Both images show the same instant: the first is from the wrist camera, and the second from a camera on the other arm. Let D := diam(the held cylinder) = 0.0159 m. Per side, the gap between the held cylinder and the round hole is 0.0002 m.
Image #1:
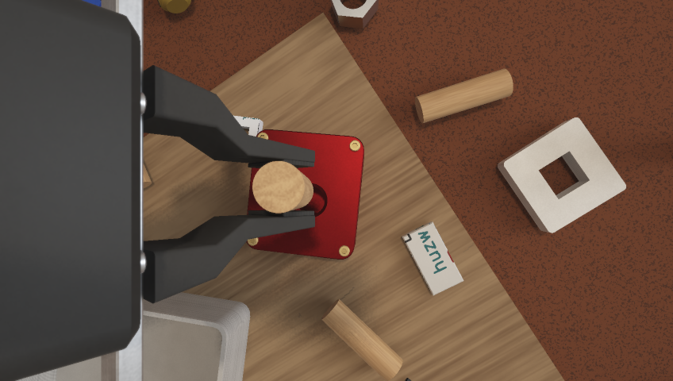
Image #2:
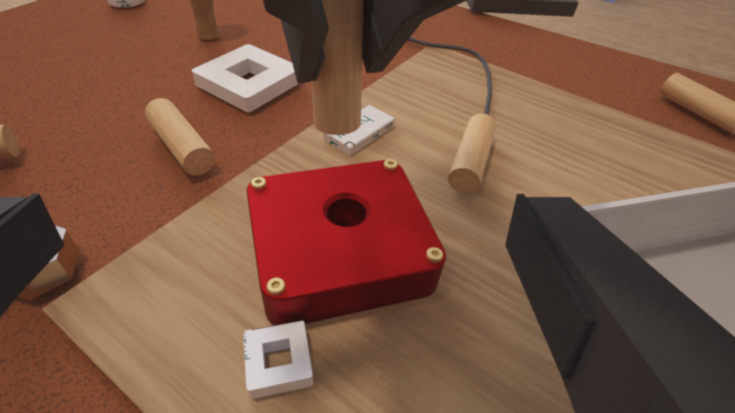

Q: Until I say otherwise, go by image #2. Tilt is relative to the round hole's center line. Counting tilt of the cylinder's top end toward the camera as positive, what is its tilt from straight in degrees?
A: -5°
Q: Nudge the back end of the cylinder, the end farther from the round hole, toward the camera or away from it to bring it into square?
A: Toward the camera
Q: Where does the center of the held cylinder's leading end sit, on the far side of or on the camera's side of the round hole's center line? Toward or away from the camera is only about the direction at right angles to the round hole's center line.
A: camera's side
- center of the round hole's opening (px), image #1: (310, 200)
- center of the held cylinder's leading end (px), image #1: (295, 190)
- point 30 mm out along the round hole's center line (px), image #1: (300, 200)
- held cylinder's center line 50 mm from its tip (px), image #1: (279, 187)
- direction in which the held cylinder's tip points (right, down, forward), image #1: [0.00, 0.00, 1.00]
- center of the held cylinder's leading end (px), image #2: (337, 122)
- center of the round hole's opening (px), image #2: (346, 209)
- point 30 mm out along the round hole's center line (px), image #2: (349, 152)
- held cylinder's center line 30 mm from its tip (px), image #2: (335, 32)
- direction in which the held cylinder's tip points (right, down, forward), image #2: [-0.02, 0.76, 0.65]
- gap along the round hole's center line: 43.7 mm
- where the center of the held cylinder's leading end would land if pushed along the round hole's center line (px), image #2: (335, 211)
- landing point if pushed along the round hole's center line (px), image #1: (311, 192)
